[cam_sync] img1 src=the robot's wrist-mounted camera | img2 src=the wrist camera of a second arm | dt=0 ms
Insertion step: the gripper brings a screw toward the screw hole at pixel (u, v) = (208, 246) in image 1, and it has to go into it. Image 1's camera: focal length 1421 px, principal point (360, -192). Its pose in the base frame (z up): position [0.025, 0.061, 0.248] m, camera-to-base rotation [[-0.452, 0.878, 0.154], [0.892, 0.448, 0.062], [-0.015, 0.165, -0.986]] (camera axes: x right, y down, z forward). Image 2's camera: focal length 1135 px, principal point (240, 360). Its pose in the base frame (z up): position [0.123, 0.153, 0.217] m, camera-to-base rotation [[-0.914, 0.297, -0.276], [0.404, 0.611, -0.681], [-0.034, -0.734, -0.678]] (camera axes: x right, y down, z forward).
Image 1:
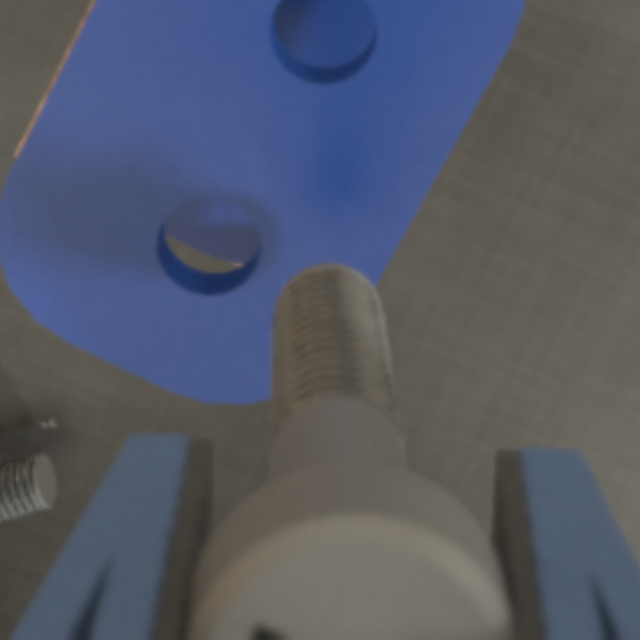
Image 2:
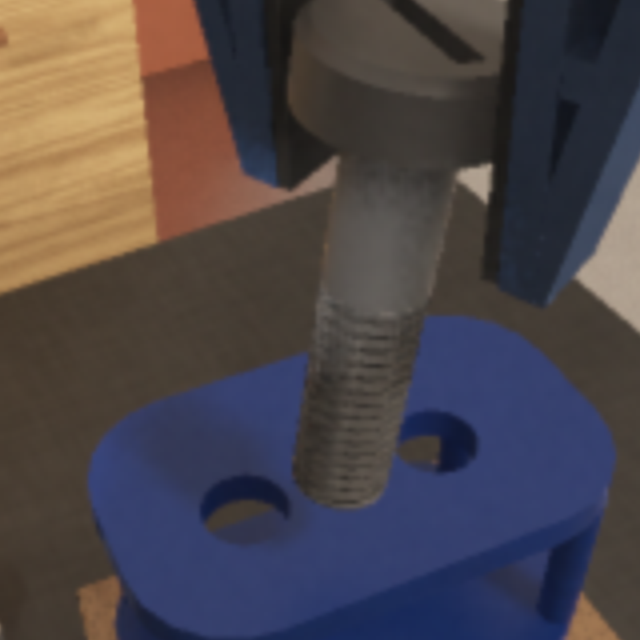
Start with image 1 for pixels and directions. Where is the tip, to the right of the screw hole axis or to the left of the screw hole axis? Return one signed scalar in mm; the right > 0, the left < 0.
12.1
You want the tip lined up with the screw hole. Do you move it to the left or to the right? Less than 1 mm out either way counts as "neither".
left
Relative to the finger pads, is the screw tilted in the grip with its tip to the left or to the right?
left
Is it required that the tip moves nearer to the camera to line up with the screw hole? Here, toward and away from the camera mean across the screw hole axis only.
no
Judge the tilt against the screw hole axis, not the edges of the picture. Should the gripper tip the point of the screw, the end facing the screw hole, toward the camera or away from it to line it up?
Toward the camera
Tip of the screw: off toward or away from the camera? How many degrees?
Away, 6°
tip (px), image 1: (327, 314)
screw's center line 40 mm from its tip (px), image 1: (346, 595)
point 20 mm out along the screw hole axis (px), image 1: (180, 357)
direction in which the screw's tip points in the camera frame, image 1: [-0.05, -0.07, 1.00]
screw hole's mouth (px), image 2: (245, 509)
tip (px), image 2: (338, 475)
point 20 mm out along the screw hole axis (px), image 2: (239, 382)
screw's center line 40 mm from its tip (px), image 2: (406, 124)
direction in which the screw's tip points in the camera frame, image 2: [-0.07, 0.75, 0.66]
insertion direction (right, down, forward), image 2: [0.03, 0.73, 0.68]
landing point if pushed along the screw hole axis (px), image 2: (335, 559)
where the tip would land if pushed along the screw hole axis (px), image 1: (332, 242)
